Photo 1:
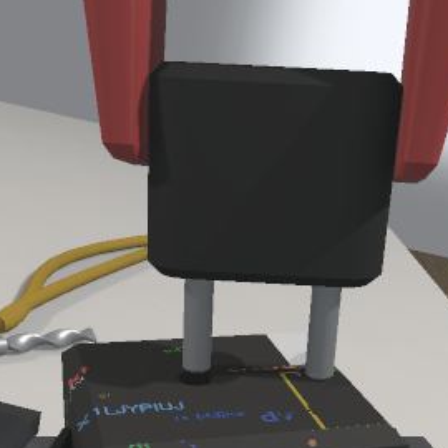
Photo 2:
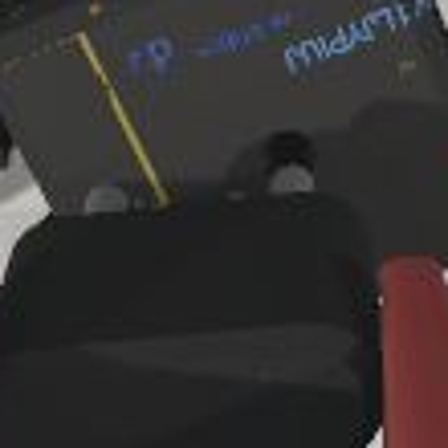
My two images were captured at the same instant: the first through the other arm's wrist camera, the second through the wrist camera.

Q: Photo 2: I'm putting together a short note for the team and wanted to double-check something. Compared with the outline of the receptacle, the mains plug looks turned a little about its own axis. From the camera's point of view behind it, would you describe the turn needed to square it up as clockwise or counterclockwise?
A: Counterclockwise
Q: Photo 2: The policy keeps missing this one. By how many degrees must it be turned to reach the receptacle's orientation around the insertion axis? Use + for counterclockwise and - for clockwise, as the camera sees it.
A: 16.7°
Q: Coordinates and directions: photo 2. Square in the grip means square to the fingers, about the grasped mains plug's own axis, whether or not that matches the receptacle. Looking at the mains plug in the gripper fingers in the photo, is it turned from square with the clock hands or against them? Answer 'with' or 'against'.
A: against
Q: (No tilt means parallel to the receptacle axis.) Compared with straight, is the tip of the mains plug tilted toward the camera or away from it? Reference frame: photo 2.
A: The tip is tilted 2.4° toward the camera.
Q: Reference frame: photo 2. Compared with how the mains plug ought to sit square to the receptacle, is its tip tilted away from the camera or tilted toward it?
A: Toward it
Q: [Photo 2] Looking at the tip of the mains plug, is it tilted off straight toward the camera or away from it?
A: Toward
